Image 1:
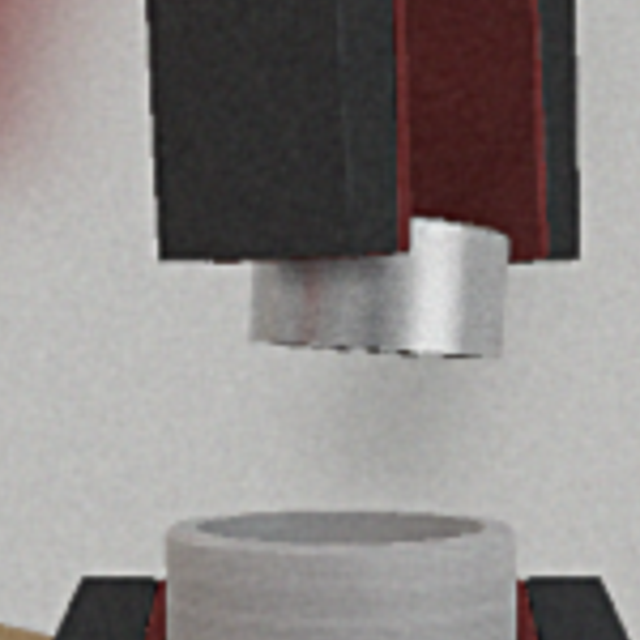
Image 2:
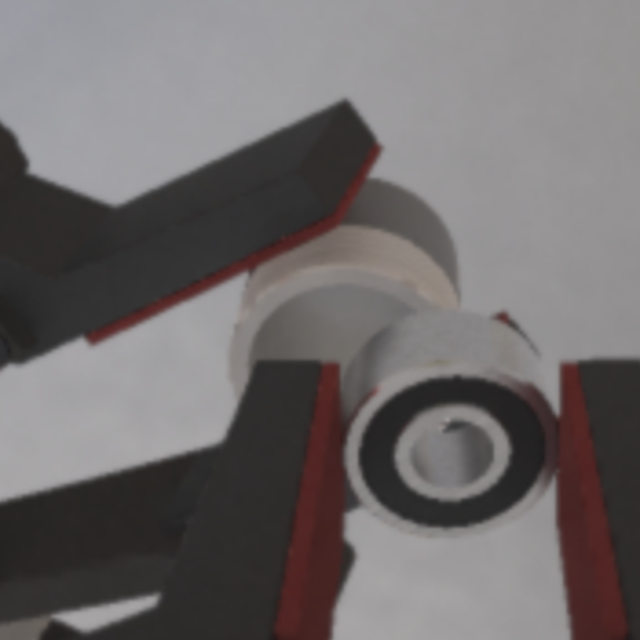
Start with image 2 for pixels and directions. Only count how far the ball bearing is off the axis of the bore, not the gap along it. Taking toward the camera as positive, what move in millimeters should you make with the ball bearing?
-3.6 mm

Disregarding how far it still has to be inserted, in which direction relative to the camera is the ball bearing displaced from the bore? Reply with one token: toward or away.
toward

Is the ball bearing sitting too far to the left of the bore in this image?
No

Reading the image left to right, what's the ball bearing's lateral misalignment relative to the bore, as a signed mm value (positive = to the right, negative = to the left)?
+8.7 mm

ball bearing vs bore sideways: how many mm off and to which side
8.7 mm, right

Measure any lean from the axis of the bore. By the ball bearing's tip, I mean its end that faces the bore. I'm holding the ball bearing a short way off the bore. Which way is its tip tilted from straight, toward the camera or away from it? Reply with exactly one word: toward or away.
toward

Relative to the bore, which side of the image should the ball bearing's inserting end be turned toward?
Right

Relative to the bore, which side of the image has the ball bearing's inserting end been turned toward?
Left

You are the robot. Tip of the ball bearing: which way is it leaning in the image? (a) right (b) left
b
